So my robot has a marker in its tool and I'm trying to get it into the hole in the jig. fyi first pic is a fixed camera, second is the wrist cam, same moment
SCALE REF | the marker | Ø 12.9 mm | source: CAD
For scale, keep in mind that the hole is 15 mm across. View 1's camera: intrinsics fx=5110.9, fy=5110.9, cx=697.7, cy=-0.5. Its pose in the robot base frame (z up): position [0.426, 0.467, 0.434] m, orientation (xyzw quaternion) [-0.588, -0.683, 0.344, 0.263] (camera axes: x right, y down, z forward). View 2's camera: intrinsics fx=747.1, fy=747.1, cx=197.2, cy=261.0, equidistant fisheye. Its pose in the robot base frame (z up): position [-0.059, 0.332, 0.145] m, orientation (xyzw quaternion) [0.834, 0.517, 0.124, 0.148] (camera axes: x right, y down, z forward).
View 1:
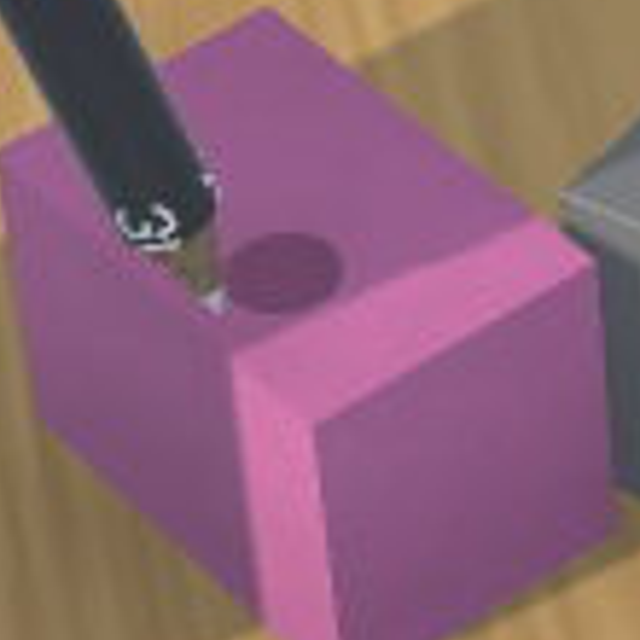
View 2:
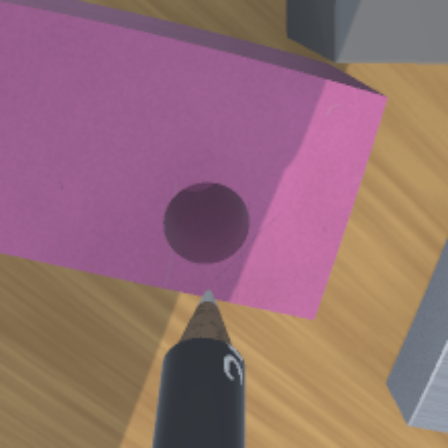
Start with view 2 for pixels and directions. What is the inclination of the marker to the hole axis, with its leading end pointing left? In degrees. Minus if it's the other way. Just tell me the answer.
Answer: -8
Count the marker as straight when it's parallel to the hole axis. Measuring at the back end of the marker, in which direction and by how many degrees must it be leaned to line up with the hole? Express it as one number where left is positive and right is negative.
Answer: -8°
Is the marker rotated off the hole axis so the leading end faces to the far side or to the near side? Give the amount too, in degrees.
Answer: Near side, 13°
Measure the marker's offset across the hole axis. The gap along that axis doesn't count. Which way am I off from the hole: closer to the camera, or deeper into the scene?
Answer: Deeper into the scene.
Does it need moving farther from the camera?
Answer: No.
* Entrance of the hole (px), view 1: (282, 272)
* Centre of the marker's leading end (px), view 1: (219, 308)
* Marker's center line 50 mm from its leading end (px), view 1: (72, 33)
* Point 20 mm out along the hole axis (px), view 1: (266, 147)
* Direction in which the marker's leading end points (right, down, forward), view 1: [0.27, 0.66, 0.70]
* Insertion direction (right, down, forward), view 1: [0.05, 0.78, 0.63]
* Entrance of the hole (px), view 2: (206, 223)
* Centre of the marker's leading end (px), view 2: (208, 293)
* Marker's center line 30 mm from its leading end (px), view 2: (200, 421)
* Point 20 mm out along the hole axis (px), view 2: (215, 268)
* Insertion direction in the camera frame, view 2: [-0.05, -0.38, 0.93]
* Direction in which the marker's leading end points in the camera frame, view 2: [0.05, -0.59, 0.81]
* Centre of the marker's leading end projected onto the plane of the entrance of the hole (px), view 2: (207, 285)
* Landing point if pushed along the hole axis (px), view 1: (222, 327)
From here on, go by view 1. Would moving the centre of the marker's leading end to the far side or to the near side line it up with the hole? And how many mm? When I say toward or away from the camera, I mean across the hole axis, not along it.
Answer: Far side, 8 mm
